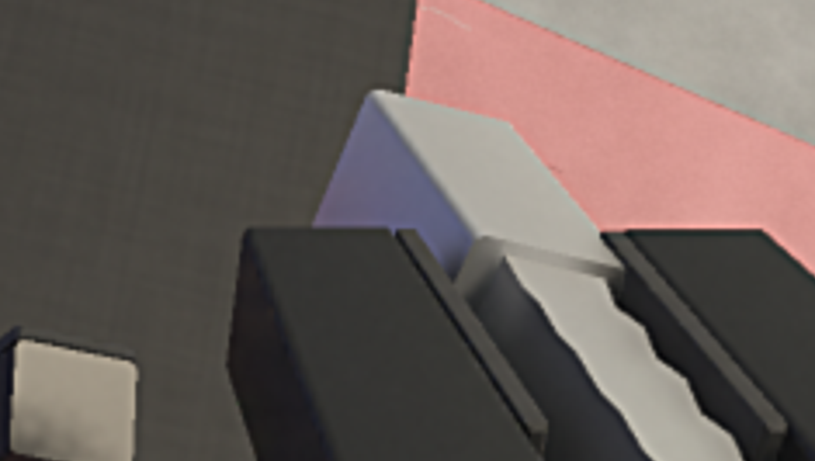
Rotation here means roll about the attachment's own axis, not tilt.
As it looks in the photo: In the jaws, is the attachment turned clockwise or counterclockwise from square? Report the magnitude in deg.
clockwise, 14 deg
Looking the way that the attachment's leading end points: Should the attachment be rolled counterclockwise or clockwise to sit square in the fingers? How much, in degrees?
counterclockwise, 14 deg
